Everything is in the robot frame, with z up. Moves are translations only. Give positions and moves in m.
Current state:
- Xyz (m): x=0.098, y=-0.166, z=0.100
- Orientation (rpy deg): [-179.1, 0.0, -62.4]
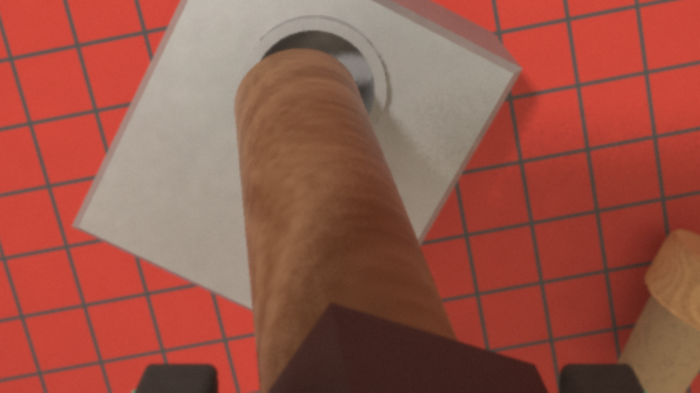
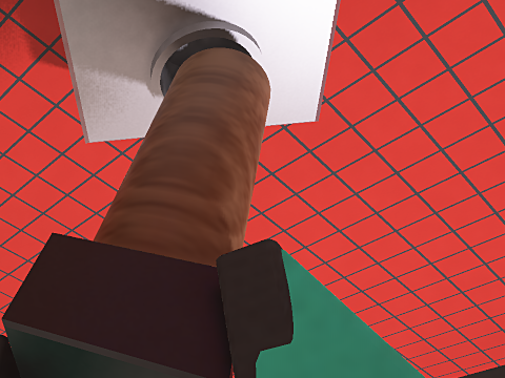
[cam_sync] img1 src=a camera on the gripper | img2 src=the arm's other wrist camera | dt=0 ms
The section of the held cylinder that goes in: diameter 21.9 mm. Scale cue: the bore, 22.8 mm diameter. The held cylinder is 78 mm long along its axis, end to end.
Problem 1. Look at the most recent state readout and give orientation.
[-179.1, 0.0, -62.4]
